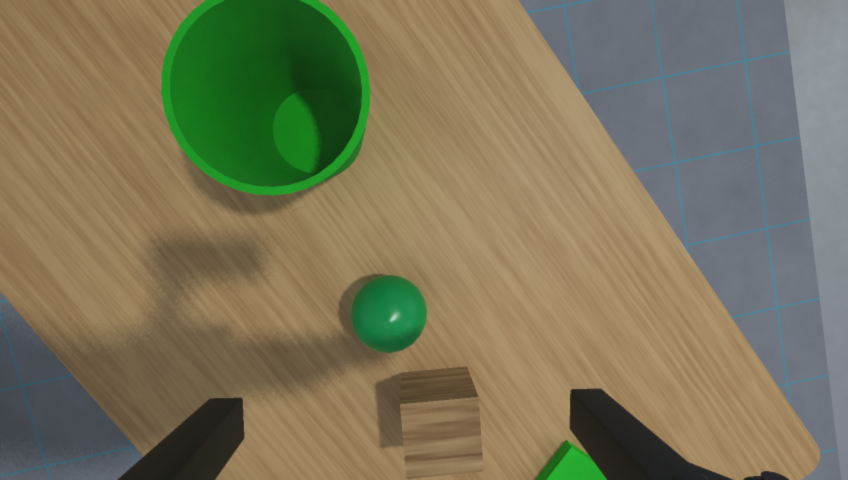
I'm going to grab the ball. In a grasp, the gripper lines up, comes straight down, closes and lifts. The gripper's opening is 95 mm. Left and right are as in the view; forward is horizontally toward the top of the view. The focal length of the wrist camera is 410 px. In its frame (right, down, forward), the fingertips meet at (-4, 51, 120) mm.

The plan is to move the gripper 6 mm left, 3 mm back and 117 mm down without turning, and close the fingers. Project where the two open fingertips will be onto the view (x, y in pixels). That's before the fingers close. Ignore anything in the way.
(313, 318) and (479, 315)

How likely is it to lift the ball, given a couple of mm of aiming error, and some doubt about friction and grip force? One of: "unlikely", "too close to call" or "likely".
unlikely

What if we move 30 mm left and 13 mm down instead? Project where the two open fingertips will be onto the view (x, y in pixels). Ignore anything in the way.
(163, 399) and (463, 391)

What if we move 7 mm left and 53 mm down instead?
(277, 353) and (504, 348)

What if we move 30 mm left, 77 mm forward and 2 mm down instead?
(123, 146) and (470, 145)

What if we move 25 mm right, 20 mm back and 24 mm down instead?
(344, 437) and (609, 429)
